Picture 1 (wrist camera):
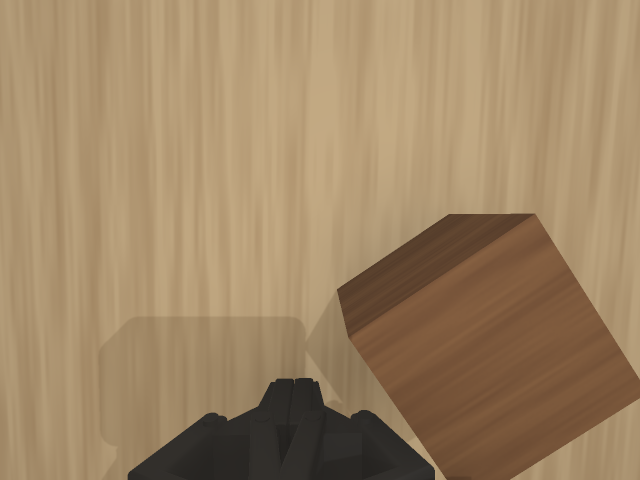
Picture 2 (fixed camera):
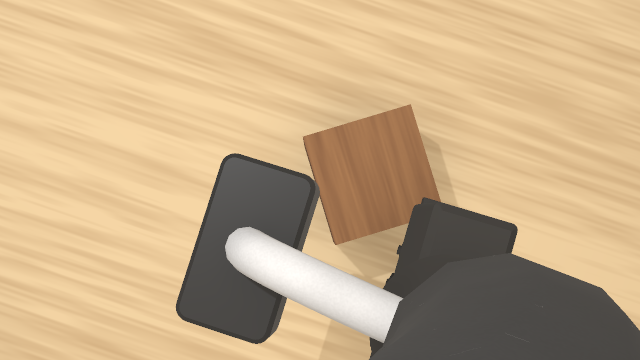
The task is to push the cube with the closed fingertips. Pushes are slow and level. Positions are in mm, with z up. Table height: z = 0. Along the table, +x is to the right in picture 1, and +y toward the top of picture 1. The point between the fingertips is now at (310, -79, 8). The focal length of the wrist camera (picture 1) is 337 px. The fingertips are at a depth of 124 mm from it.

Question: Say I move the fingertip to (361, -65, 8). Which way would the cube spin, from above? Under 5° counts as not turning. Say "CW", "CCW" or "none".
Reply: CCW

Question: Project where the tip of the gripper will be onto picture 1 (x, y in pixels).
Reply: (433, 366)

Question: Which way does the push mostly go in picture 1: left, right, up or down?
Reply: right

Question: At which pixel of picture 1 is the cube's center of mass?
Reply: (455, 328)

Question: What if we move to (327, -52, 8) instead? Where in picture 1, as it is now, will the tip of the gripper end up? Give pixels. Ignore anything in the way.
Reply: (341, 332)

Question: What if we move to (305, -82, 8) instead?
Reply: (280, 413)
